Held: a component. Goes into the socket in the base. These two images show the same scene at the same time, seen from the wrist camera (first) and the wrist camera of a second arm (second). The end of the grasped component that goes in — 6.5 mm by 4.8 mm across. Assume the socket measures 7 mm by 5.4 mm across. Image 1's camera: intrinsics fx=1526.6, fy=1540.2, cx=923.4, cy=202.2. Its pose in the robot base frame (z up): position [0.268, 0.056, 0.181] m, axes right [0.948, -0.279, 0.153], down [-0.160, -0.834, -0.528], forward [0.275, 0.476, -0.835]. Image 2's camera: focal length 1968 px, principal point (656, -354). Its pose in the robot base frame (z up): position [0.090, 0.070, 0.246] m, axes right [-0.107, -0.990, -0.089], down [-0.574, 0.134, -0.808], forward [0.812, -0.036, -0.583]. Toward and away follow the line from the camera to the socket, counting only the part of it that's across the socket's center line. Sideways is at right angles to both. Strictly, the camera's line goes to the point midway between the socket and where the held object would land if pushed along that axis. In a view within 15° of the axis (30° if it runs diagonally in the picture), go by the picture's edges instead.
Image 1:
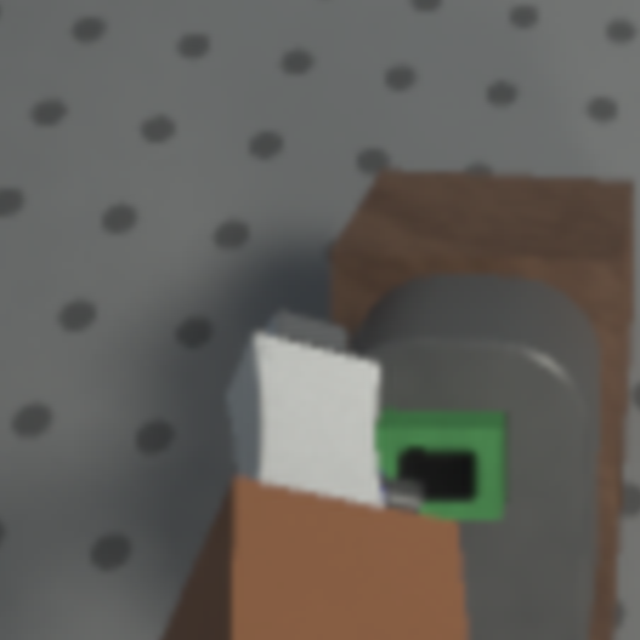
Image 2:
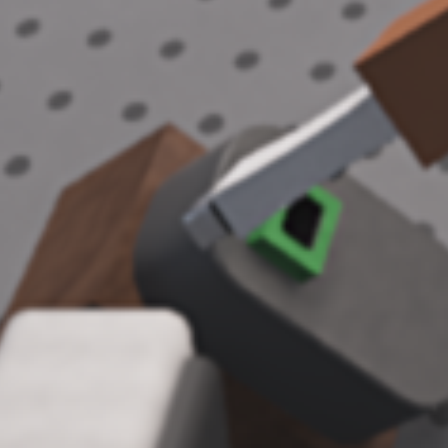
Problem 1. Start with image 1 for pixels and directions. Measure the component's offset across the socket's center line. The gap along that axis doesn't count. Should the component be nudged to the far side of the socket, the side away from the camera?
Yes
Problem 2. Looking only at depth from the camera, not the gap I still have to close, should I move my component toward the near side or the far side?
Toward the far side.
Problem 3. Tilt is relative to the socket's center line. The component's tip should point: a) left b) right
b
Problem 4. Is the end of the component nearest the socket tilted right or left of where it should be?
left
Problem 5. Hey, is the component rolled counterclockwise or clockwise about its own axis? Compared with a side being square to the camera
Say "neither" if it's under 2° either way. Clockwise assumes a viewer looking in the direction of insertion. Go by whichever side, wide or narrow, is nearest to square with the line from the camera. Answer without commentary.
clockwise
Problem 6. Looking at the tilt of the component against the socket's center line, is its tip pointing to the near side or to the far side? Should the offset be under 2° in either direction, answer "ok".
ok
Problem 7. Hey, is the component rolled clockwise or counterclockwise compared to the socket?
clockwise
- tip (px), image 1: (303, 341)
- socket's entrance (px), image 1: (438, 475)
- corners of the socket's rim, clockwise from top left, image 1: (398, 448), (476, 450), (476, 500), (399, 499)
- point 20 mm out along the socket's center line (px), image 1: (397, 599)
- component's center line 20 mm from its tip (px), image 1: (307, 475)
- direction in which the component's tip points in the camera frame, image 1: [-0.35, -0.44, 0.82]
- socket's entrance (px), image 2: (303, 218)
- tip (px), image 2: (202, 224)
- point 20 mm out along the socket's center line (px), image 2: (404, 162)
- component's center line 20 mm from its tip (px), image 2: (326, 145)
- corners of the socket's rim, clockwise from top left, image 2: (295, 186), (325, 207), (311, 252), (280, 230)
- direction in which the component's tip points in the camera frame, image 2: [-0.80, 0.55, 0.24]
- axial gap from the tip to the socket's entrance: 2.0 mm
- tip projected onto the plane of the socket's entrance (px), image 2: (192, 230)
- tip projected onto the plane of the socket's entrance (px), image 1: (309, 331)
